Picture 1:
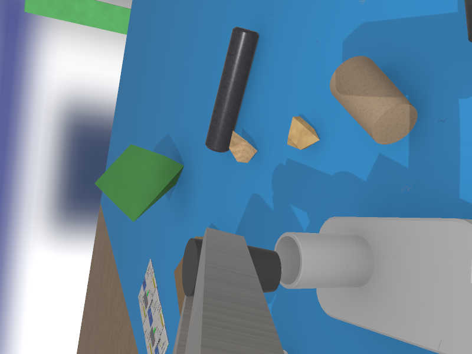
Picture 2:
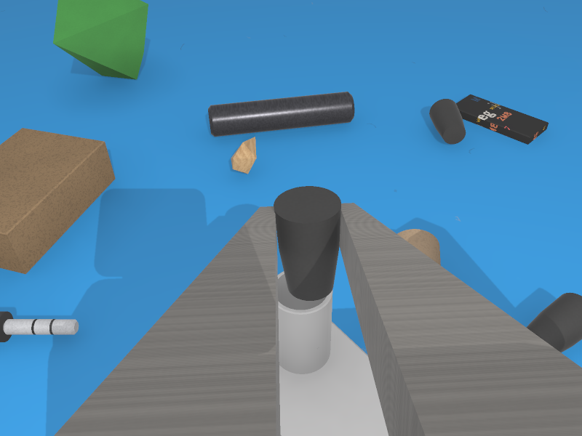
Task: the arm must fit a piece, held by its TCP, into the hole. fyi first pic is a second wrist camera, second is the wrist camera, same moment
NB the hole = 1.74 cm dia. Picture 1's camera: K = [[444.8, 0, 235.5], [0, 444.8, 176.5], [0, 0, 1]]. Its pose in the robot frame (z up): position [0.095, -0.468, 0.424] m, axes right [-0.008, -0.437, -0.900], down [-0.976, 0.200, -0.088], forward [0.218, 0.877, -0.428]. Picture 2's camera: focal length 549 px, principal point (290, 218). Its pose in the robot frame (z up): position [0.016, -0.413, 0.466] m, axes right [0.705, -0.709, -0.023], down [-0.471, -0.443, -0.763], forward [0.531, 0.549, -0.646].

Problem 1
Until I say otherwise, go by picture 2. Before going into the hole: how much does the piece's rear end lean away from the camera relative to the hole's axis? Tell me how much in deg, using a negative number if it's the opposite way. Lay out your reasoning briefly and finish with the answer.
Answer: If it were straight, the piece would be seen about 43° from end-on
It's seen about 48° from end-on
Its rear end leans 48 - 43 = 5° further from the camera, so its tip points nearer to the camera
Answer: 5
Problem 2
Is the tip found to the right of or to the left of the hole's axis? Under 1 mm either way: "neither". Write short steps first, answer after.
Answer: Tip at (310, 284), hole at (300, 289)
Gap along the axis ≈ 10.9 mm
Pushed straight in, it lands at (310, 309)
Its miss has a component of 9.4 px to the right
Scale that way ≈ 3.2 px/mm
Offset = 9.4 / 3.2 = 2.9 mm
Answer: Right
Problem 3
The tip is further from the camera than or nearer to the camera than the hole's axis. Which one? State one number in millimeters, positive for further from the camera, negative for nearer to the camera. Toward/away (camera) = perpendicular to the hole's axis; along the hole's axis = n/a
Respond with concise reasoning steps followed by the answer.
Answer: Picture 2: tip at (310, 284), hole at (300, 289)
Picture 1: tip at (272, 271), hole at (286, 260)
Let g be the gap along the axis, d the offset away from picture 2's camera, and s the offset to the right in picture 2
s ≈ 2.9 mm
In picture 2 it looks 1.2 mm out along the axis: 0.67 g + 0.74 d - 0.01 s = 1.2
In picture 1 it looks 3.6 mm across the axis (down is positive): -0.69 d - 0.72 s = 3.6
Solving: g = 10.9 mm, d = -8.2 mm
Answer: -8.2
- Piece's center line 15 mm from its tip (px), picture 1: (230, 268)
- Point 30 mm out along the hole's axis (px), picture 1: (210, 259)
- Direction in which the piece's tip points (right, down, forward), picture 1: [0.93, 0.12, 0.34]
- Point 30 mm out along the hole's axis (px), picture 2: (299, 217)
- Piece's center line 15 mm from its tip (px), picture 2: (308, 244)
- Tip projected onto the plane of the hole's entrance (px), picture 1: (299, 271)
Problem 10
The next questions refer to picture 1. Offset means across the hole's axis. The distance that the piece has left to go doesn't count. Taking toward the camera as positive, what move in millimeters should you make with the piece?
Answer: -8.0 mm
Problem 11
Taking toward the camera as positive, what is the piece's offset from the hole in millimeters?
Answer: 8.0 mm
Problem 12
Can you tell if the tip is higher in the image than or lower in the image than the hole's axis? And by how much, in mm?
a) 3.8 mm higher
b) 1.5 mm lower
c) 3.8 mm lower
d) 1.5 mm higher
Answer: c
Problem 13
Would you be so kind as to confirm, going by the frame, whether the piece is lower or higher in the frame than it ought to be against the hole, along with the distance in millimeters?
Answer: Lower, 3.8 mm
